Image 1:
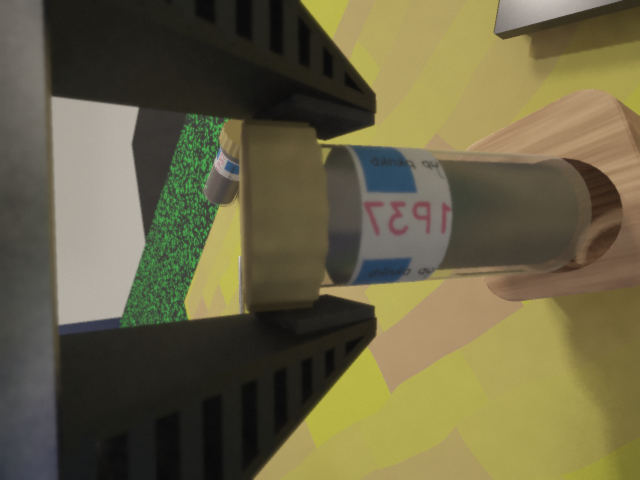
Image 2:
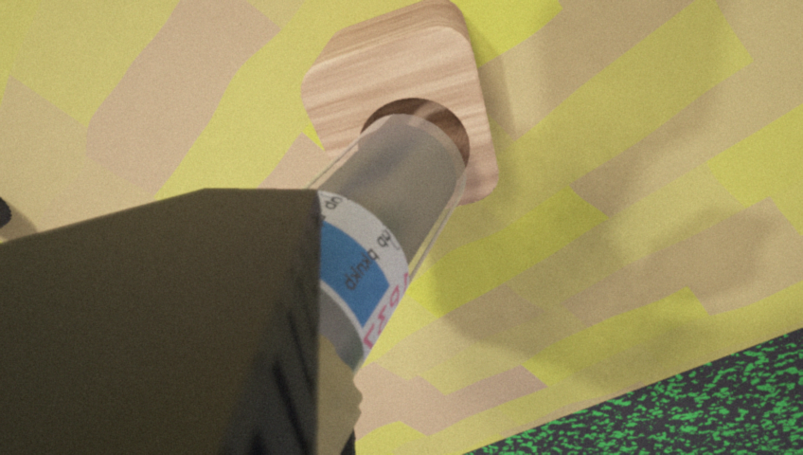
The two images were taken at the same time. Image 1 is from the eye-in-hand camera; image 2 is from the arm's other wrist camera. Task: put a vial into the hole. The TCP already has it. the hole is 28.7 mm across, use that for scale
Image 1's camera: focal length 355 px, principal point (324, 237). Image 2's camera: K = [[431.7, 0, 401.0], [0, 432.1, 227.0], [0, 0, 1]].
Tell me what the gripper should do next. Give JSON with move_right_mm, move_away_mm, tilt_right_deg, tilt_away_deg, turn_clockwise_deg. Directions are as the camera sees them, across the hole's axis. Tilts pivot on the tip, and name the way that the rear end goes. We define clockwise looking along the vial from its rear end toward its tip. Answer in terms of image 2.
{"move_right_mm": 0.0, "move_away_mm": 0.2, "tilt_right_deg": 21, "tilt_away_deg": -3, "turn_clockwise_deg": 0}

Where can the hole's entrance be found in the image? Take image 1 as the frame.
(550, 215)

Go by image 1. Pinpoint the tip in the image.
(536, 214)

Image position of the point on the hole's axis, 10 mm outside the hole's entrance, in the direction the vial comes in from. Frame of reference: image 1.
(532, 214)

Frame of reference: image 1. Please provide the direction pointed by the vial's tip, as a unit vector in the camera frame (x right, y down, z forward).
[0.96, -0.03, 0.28]

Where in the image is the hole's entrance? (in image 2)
(413, 152)

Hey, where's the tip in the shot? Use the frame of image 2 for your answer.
(412, 167)

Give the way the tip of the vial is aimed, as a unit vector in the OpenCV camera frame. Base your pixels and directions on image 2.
[0.41, -0.58, 0.70]

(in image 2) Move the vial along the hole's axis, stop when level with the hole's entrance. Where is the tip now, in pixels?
(413, 151)

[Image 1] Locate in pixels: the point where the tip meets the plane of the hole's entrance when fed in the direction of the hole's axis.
(550, 215)

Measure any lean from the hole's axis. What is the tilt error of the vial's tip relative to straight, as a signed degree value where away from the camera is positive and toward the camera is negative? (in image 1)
-21.0°

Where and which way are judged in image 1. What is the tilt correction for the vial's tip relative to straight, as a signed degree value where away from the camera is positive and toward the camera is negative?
+21.0°
